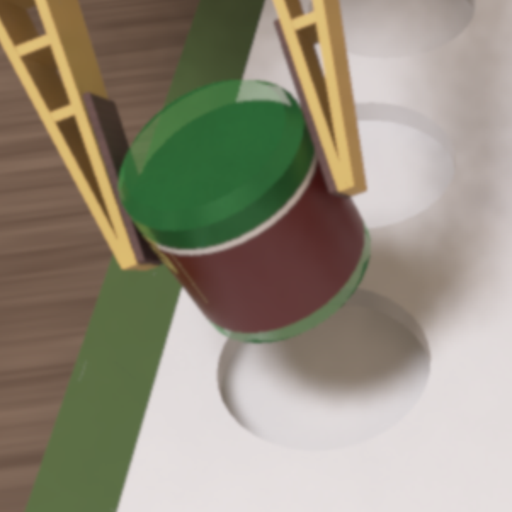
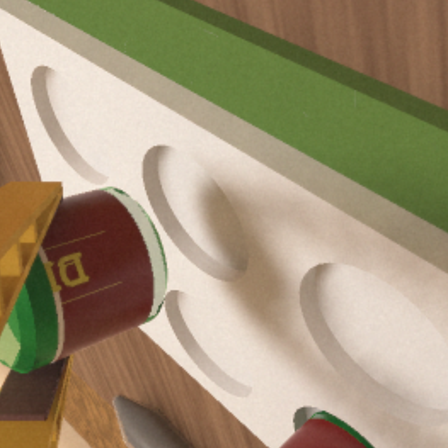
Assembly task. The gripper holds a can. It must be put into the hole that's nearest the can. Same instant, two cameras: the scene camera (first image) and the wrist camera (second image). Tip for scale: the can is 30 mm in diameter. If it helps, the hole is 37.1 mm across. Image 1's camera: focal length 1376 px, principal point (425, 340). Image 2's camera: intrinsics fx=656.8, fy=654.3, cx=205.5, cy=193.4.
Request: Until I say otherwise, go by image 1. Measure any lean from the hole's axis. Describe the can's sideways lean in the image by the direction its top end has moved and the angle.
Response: Left, 16.8°
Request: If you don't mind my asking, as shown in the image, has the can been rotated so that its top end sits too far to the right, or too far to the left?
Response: Its top end sits 16.8° too far to the left.
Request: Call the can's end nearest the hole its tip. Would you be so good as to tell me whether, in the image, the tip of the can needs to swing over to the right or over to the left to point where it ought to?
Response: It needs to swing 16.8° over to the left.
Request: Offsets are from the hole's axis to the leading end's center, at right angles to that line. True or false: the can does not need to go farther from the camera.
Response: True
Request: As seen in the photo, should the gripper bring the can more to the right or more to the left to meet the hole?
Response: It should bring it more to the right.
